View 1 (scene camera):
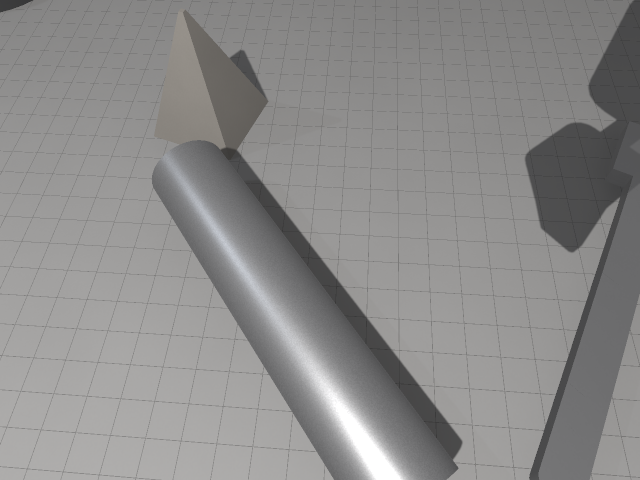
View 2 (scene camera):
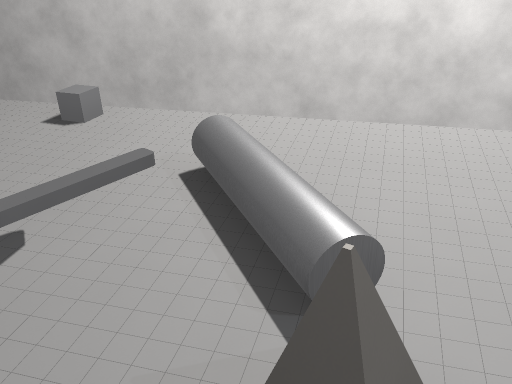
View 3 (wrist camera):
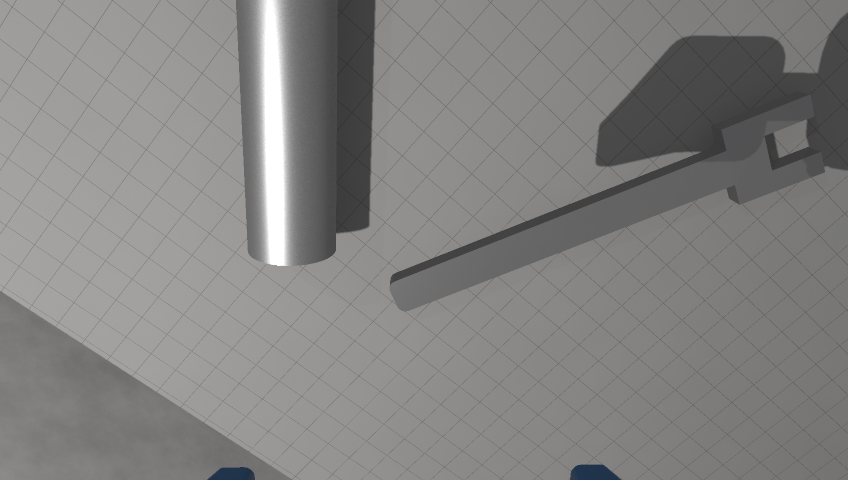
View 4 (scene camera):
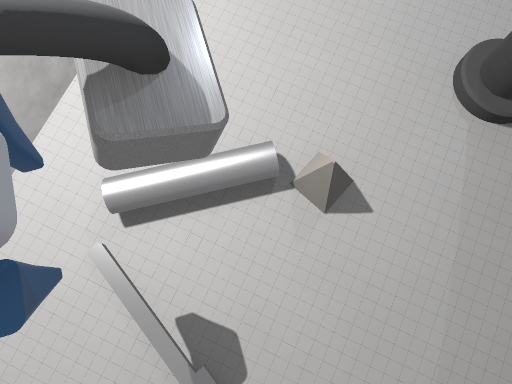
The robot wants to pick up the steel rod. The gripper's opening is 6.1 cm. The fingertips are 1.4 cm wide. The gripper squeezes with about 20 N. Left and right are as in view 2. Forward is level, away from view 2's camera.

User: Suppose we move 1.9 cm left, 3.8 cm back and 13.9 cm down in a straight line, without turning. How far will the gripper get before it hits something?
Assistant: All the way
